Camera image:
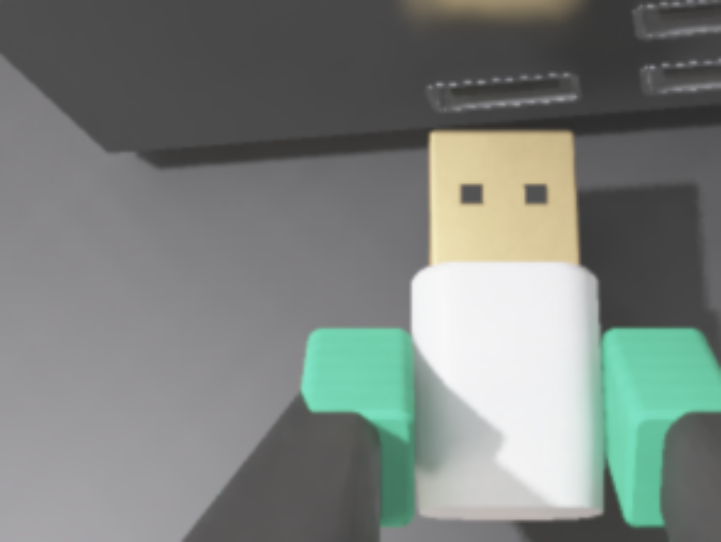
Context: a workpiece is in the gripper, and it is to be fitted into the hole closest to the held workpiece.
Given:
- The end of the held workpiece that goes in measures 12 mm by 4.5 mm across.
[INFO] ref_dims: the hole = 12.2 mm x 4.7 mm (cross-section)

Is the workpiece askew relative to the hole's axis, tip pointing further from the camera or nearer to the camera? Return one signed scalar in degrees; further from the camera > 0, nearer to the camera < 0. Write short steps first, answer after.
Tip at x=500, y=140
30 mm back along its center line: x=510, y=498
If it were straight, that would be at x=510, y=498
The difference has a component of 0.0 px nearer to the camera
At about 1.83 px/mm, that's 0.0 / 1.83 = 0.0 mm
Its tail end leans asin(0.0 / 30) = 0° that way
Answer: 0
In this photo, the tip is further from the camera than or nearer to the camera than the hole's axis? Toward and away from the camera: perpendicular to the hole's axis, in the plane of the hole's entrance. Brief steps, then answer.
Tip at x=500, y=140, hole at x=503, y=93
Gap along the axis ≈ 6.1 mm
Pushed straight in, it lands at x=498, y=75
Its miss has a component of 18.6 px nearer to the camera
Scale that way ≈ 4.7 px/mm
Offset = 18.6 / 4.7 = 4.0 mm
Answer: nearer
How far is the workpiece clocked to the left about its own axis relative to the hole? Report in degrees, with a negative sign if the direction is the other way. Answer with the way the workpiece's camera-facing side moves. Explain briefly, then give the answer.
Across its tip, its midline runs from x=429, y=140 to x=570, y=140
Matched to the hole, that would run from x=430, y=146 to x=570, y=135
So it's rolled about 12° to the right
Answer: -12
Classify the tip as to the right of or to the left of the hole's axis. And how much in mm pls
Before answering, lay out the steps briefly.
Tip at x=500, y=140, hole at x=503, y=93
Gap along the axis ≈ 6.1 mm
Pushed straight in, it lands at x=498, y=75
Its miss has a component of 5.1 px to the left
Scale that way ≈ 11.41 px/mm
Offset = 5.1 / 11.41 = 0.4 mm
Answer: left, 0.4 mm
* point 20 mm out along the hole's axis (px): x=510, y=310
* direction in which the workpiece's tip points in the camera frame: [0.00, -0.94, 0.35]
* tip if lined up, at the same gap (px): x=505, y=157
